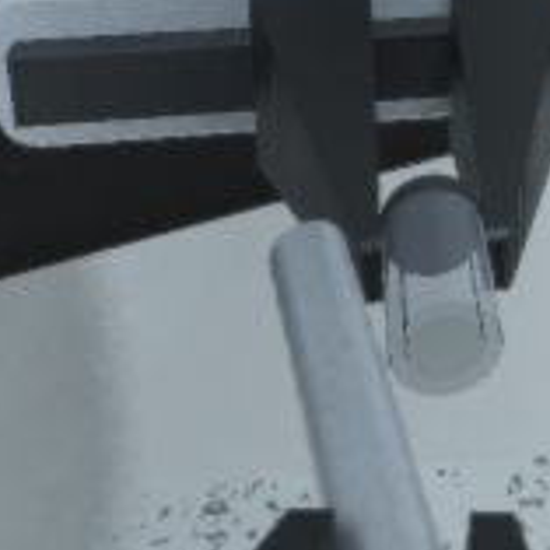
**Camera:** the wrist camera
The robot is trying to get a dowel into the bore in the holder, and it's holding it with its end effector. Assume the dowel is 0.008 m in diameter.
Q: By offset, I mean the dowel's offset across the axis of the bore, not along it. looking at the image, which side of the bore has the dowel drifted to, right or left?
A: left
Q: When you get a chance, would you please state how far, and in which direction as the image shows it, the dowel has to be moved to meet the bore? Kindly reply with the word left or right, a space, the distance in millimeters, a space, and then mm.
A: right 14.2 mm
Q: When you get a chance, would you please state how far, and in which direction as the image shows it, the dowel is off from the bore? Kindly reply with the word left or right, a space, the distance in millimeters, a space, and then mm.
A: left 14.2 mm
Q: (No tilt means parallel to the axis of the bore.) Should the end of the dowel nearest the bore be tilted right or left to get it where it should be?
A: right
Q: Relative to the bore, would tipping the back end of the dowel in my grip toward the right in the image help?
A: No
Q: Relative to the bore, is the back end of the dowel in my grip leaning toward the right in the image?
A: Yes
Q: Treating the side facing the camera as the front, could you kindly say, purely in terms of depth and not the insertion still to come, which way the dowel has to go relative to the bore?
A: Toward the back
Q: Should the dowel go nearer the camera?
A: No
